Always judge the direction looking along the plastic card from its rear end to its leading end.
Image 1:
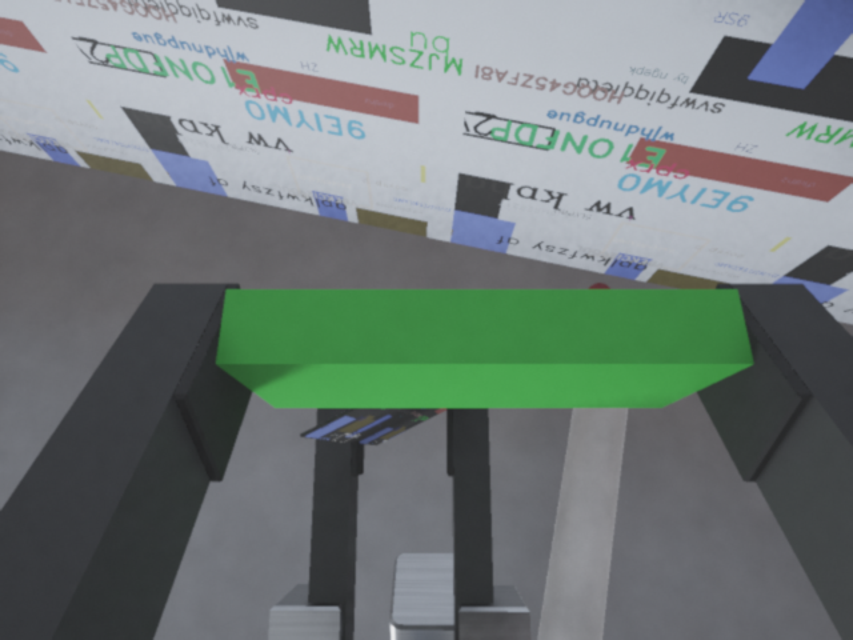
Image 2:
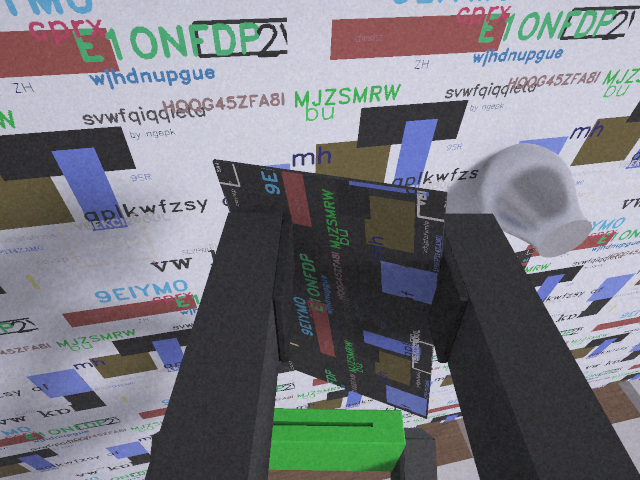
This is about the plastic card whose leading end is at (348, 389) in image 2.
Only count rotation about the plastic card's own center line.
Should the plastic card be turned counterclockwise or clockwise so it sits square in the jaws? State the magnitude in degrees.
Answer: counterclockwise, 25.5 degrees

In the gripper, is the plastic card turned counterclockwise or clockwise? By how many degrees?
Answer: clockwise, 25.5 degrees

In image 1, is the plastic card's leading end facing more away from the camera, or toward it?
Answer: toward
